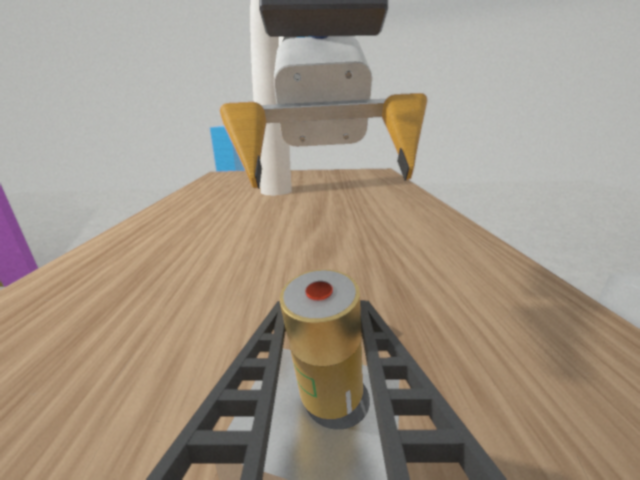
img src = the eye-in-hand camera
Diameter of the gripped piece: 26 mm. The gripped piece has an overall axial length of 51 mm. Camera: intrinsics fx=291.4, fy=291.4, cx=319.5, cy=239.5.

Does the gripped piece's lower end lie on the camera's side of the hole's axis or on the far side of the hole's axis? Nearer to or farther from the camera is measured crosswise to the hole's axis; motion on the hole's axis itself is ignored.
Far side
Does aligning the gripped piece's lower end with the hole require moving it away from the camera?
No
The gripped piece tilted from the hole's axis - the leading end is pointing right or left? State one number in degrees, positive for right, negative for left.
4.4
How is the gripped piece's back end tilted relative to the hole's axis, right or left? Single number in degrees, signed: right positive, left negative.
-4.4
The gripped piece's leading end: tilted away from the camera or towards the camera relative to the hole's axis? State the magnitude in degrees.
Away, 6.6 deg
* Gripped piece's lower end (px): (331, 386)
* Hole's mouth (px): (336, 397)
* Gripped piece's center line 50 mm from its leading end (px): (319, 291)
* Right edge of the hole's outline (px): (369, 398)
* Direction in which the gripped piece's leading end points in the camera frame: [0.10, 0.87, 0.49]
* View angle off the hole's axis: 38.5 deg
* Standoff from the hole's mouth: 4.6 mm
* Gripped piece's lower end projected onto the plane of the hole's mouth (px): (331, 394)
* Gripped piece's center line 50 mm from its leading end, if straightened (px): (331, 281)
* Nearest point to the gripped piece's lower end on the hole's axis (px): (336, 389)
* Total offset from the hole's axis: 2.5 mm
